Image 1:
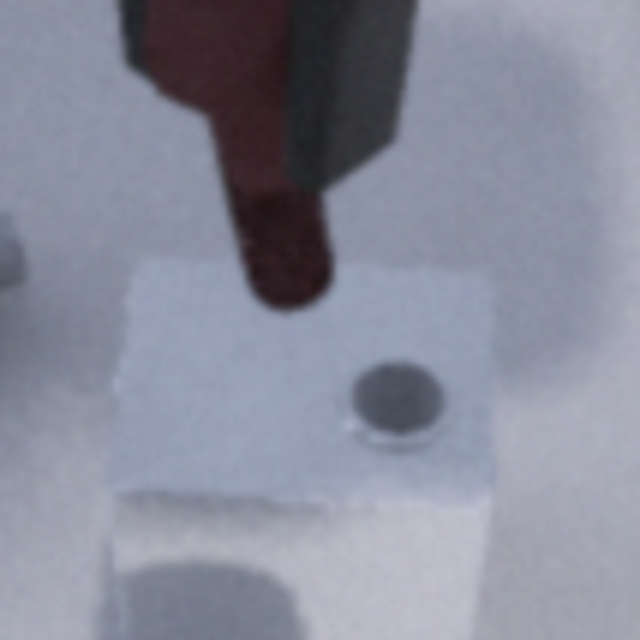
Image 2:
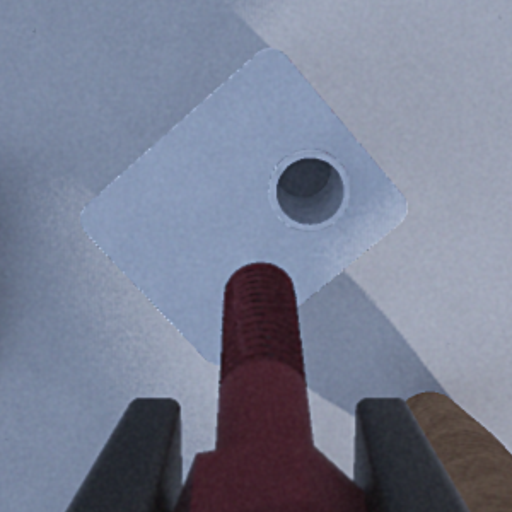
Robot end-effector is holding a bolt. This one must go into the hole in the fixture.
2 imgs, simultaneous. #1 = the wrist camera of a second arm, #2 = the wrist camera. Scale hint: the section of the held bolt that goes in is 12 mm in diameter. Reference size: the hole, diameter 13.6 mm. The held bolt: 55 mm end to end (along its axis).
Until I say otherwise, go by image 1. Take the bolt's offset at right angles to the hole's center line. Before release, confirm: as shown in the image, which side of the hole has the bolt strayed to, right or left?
Left
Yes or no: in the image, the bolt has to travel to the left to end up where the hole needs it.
No
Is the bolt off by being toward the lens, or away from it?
Toward the lens, 2.9 mm.
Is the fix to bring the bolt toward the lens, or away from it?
Away from the lens, 2.9 mm.
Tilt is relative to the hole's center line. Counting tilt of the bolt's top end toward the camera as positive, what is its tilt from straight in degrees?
10.5°
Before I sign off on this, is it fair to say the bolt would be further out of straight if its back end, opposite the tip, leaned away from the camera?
No
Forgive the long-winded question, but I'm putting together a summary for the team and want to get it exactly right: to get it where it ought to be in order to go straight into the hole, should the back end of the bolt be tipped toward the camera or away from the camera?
Away
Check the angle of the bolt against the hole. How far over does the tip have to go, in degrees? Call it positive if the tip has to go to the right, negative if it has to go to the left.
-6.9°
